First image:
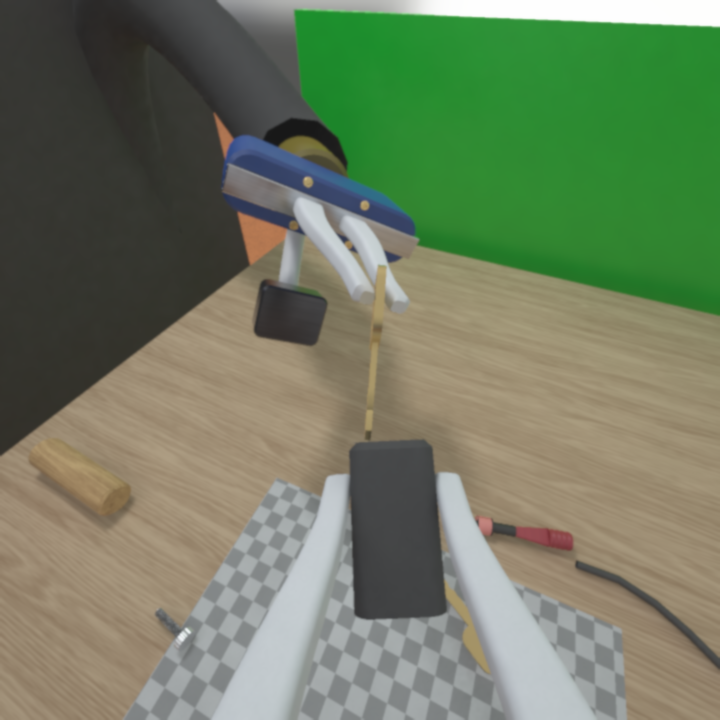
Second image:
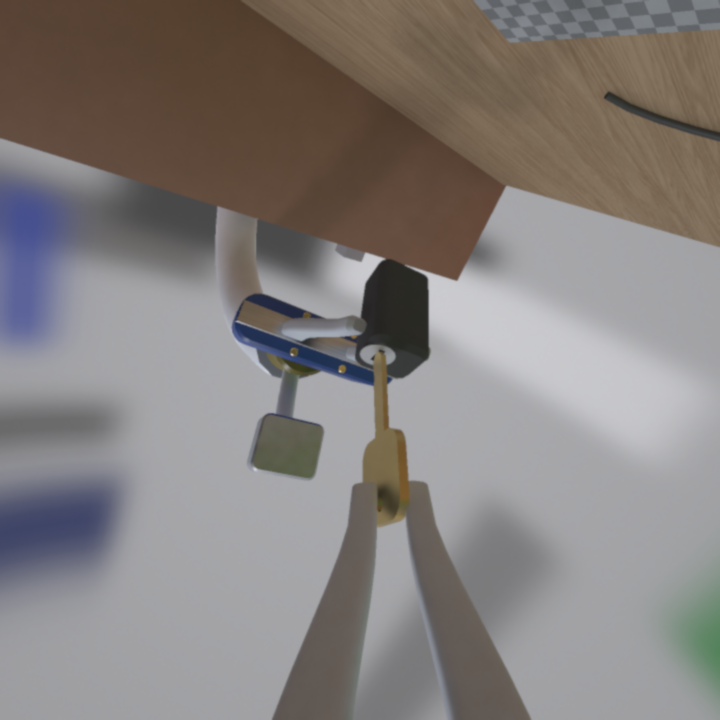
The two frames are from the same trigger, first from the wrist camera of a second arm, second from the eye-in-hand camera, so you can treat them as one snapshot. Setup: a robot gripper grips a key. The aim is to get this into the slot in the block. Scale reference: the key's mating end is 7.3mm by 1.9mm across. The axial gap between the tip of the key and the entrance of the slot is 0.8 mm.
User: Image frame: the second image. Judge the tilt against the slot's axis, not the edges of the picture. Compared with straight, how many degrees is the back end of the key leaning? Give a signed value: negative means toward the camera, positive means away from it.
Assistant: +4°
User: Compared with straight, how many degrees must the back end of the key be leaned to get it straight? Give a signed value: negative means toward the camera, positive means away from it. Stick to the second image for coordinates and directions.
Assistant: -4°
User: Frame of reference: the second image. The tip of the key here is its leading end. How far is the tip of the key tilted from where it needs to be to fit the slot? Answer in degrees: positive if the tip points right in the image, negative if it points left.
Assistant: -6°
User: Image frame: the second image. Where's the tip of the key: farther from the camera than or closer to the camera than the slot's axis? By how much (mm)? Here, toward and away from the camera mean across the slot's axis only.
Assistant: 2.7 mm closer
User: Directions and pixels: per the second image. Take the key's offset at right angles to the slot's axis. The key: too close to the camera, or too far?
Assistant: Too close
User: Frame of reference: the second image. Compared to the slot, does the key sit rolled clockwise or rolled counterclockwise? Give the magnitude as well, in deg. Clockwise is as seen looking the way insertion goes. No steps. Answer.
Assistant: 3° counterclockwise
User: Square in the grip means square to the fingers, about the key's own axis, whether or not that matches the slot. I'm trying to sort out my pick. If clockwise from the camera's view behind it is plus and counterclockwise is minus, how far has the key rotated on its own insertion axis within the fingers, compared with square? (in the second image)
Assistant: 27°
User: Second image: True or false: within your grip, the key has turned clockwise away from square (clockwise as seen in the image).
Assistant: True
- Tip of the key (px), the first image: (367, 440)
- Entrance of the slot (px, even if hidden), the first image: (369, 442)
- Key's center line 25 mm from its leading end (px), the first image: (373, 364)
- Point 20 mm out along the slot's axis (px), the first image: (366, 379)
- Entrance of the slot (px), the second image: (377, 355)
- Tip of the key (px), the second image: (379, 353)
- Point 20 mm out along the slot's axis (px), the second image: (373, 402)
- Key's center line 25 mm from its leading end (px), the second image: (381, 416)
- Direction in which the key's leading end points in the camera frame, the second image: [-0.01, -0.84, 0.54]
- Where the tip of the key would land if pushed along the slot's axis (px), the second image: (379, 351)
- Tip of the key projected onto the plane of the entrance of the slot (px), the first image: (367, 442)
